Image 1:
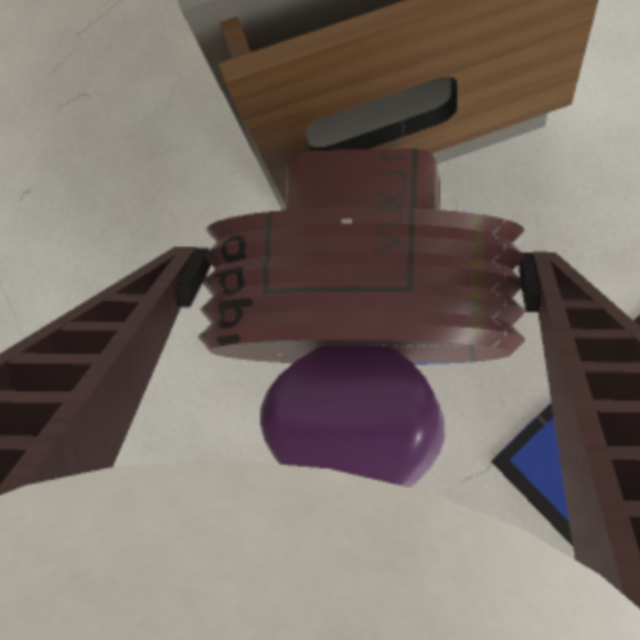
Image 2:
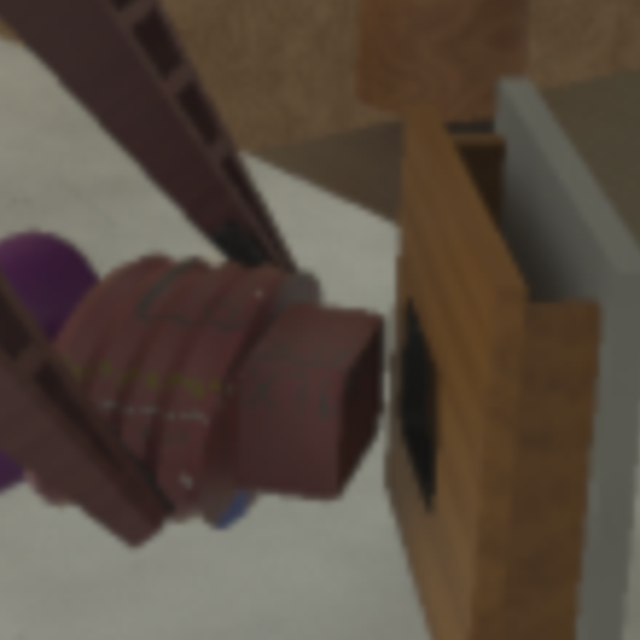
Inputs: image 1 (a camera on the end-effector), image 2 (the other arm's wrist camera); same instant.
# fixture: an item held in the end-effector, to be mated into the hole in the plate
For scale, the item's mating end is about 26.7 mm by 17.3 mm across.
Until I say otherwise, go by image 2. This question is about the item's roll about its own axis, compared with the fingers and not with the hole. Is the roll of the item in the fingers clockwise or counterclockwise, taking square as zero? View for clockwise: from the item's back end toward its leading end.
counterclockwise
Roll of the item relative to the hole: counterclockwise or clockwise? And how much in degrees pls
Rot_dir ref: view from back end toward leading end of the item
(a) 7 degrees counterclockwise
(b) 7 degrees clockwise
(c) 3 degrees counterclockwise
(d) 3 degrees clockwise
c
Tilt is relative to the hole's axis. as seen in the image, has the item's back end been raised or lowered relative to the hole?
it's been raised.
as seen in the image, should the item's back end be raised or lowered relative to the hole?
it should be lowered.
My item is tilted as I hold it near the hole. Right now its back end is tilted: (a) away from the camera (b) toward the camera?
a
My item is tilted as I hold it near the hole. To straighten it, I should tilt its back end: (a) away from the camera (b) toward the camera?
b
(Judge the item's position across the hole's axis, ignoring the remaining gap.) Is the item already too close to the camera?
No
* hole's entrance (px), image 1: (384, 121)
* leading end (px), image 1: (366, 166)
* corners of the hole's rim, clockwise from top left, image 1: (302, 124), (457, 71), (457, 118), (317, 167)
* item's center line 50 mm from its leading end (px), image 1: (356, 440)
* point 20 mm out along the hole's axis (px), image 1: (421, 218)
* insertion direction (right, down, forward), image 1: [-0.34, -0.90, 0.26]
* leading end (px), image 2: (363, 405)
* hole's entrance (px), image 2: (419, 403)
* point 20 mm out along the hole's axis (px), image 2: (257, 406)
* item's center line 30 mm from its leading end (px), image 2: (134, 376)
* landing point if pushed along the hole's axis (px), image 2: (410, 404)
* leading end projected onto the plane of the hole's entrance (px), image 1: (355, 138)
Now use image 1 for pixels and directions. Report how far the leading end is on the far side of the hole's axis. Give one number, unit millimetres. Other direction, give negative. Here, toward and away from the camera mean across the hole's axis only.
+2.5
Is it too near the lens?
No
